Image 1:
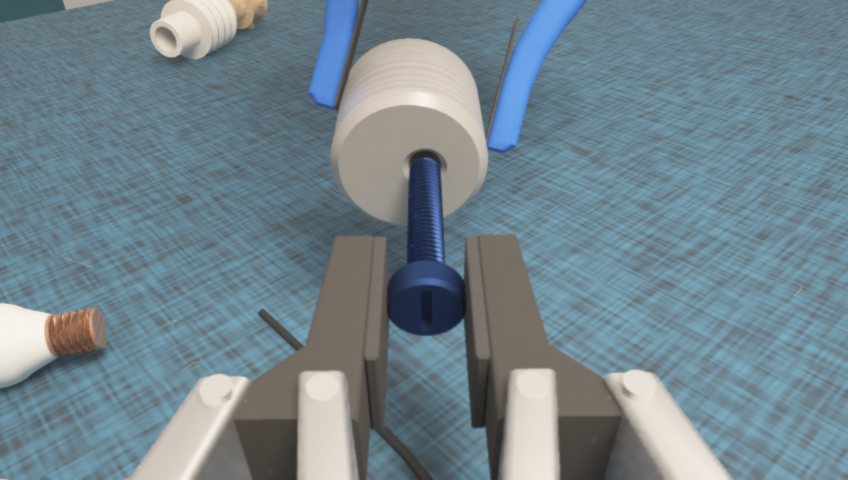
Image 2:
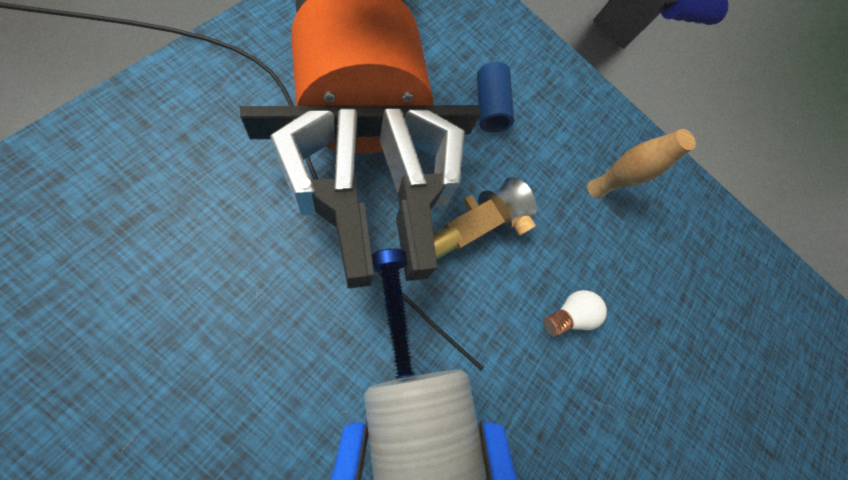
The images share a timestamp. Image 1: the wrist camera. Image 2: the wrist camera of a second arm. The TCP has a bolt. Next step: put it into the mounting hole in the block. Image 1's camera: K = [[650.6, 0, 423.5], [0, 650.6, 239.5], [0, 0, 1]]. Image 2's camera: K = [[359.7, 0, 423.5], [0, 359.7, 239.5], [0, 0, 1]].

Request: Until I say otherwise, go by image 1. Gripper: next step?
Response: It's lined up and straight, so slide it straight in.
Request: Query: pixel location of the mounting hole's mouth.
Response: (424, 167)
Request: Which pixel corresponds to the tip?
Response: (424, 170)
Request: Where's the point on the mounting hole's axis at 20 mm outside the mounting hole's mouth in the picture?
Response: (425, 216)
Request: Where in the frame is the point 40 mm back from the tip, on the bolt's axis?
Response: (426, 280)
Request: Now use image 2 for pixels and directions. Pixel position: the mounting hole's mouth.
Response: (405, 380)
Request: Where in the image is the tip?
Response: (405, 376)
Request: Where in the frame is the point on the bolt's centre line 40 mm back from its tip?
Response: (390, 273)
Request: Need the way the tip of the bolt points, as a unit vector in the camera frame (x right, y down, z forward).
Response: [0.17, 0.94, -0.30]
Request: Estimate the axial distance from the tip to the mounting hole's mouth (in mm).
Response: 1.2 mm
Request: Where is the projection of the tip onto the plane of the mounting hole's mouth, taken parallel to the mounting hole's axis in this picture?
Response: (405, 380)
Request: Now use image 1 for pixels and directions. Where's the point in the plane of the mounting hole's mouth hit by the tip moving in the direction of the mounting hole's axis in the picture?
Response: (424, 168)
